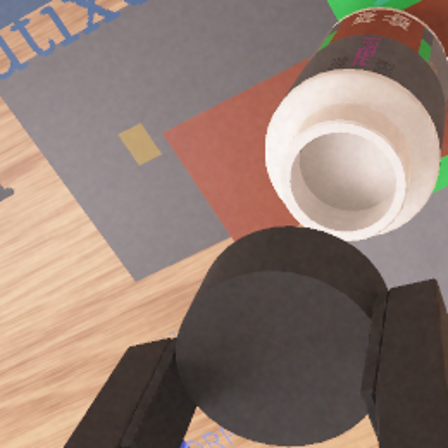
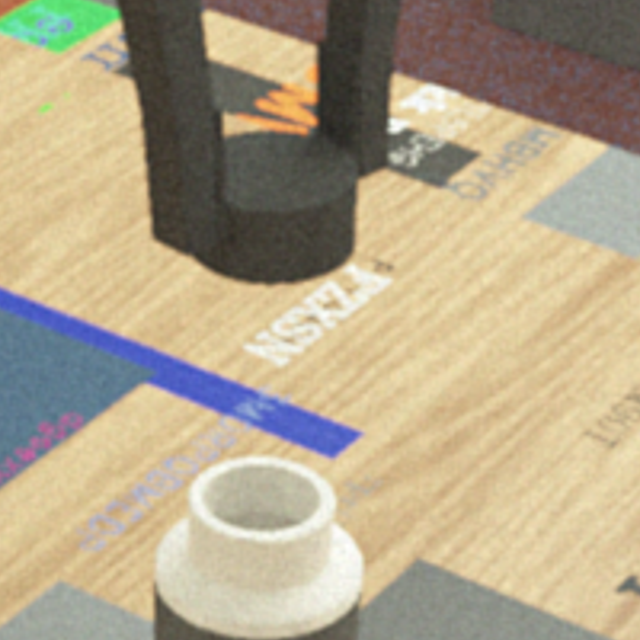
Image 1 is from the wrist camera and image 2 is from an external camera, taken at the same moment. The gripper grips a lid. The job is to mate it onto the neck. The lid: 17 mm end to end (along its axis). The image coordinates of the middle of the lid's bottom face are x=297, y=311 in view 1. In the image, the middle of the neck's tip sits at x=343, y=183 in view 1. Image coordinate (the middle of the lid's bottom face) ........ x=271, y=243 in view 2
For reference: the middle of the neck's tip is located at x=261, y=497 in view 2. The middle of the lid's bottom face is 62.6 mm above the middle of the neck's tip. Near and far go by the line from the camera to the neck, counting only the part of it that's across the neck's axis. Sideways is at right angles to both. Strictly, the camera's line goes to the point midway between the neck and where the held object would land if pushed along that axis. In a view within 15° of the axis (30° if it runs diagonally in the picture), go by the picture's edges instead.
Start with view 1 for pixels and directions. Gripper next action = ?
It's lined up and straight, so slide it straight on.
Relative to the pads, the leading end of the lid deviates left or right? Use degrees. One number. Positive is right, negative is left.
-1
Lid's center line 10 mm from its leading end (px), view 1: x=288, y=341
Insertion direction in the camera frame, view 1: [0.02, -0.42, 0.91]
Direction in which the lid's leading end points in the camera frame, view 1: [0.00, -0.45, 0.90]
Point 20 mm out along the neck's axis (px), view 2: x=264, y=419
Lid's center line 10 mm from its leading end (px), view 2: x=271, y=199
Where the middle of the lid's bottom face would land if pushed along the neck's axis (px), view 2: x=260, y=497
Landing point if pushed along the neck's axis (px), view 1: x=343, y=183
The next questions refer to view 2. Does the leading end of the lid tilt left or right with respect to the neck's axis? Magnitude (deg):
2° right
